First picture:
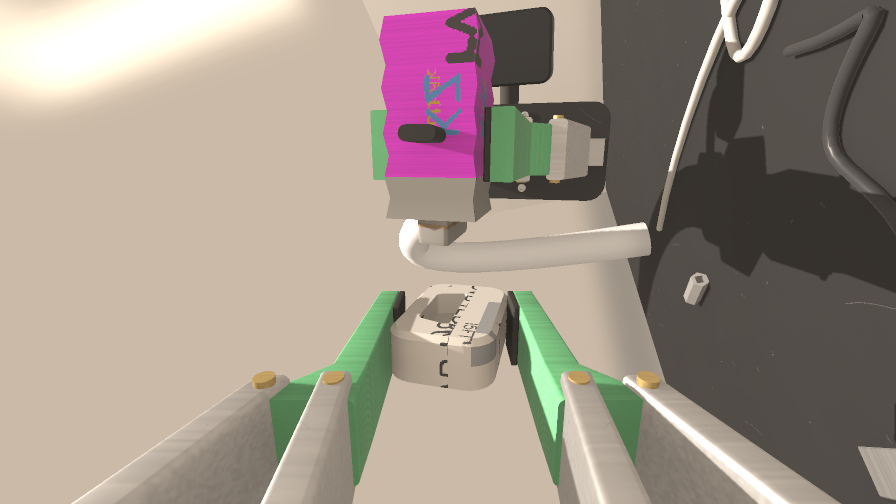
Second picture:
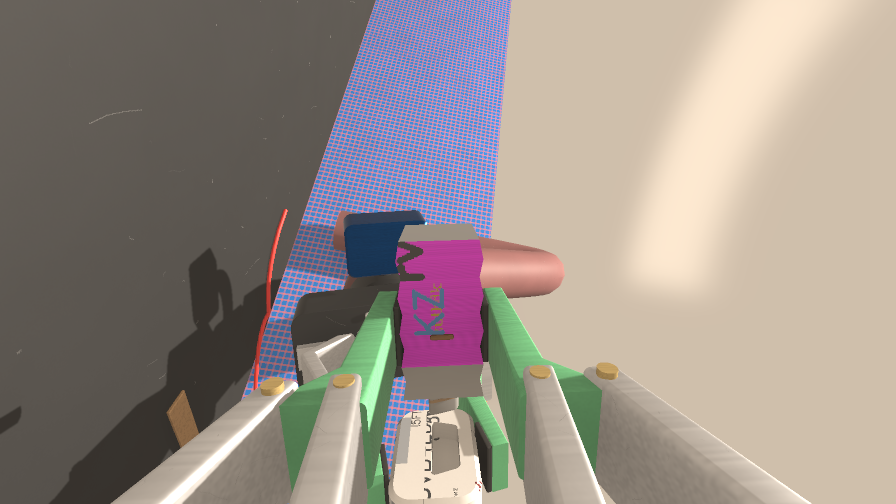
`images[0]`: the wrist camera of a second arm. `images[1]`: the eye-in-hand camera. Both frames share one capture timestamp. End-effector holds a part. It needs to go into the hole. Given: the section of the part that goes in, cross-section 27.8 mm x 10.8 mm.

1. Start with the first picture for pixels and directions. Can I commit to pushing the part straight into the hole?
Yes. It's lined up and straight, so guide it straight in.
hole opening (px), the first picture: (443, 305)
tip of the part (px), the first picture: (443, 237)
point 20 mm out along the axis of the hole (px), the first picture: (443, 251)
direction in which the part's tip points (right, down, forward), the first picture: [0.00, 0.98, 0.22]
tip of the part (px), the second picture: (443, 391)
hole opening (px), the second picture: (445, 445)
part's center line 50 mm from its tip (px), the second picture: (439, 270)
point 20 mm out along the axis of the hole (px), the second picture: (443, 402)
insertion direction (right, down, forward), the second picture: [0.02, 0.97, 0.24]
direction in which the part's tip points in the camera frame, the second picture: [0.02, 0.97, 0.24]
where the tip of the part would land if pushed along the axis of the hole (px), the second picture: (445, 445)
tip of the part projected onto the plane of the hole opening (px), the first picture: (443, 305)
